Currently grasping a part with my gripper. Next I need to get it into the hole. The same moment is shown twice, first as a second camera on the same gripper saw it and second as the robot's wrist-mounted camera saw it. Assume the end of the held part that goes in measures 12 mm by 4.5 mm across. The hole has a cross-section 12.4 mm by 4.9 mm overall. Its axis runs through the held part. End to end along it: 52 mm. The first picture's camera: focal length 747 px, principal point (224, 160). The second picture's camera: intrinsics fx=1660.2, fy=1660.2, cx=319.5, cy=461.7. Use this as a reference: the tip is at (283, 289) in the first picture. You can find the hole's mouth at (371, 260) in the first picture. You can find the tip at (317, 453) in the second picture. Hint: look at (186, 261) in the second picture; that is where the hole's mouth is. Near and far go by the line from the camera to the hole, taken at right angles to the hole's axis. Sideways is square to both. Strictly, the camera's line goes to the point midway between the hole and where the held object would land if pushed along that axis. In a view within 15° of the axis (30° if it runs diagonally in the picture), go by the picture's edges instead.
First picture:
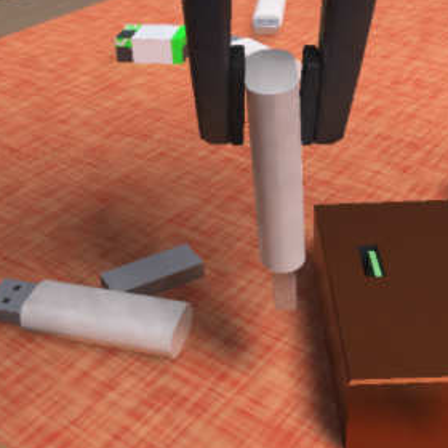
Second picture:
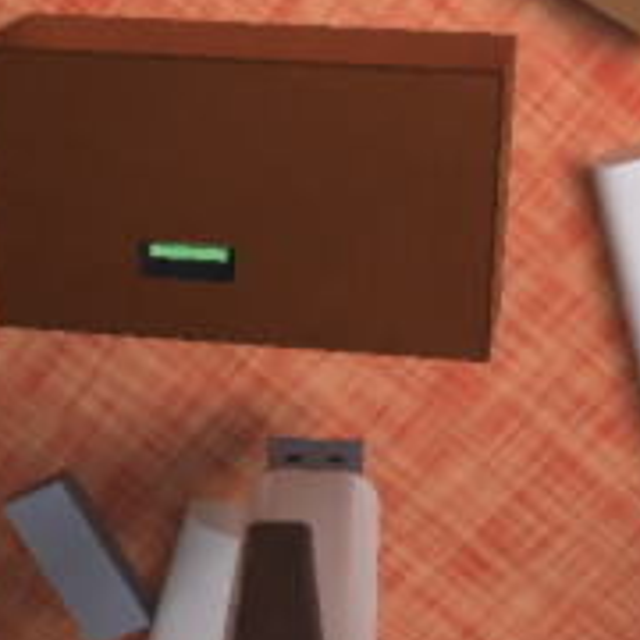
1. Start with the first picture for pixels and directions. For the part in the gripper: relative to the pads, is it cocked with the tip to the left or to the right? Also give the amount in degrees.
right, 5 degrees
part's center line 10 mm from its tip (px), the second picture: (313, 492)
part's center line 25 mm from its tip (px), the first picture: (278, 196)
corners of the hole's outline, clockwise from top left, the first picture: (356, 245), (377, 245), (386, 276), (365, 277)
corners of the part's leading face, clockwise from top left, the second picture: (269, 436), (365, 438), (365, 470), (269, 468)
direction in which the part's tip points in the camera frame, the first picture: [0.09, 0.81, 0.59]

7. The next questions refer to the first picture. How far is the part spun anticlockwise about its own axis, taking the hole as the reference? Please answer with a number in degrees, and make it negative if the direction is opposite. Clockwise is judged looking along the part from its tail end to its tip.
0
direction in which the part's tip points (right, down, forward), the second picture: [0.05, -0.48, 0.88]
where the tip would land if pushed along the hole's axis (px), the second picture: (326, 431)

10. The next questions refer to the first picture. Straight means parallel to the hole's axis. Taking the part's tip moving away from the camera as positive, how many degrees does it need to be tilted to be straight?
-8°

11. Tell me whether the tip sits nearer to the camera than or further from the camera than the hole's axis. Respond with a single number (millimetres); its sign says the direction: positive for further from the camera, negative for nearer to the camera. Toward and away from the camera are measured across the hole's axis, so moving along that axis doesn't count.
-20.8

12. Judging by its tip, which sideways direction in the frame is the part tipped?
Right

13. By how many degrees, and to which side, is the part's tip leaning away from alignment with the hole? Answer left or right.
2 degrees, right
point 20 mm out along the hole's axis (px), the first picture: (375, 187)
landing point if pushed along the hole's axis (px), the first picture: (284, 314)

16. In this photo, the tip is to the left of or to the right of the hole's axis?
left

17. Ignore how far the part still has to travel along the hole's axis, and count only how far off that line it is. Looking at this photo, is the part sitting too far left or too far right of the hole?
It's sitting too far left.

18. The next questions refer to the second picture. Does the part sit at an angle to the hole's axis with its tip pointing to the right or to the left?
left

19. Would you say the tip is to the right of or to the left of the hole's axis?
right

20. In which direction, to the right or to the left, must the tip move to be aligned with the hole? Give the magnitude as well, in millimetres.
left, 26.0 mm
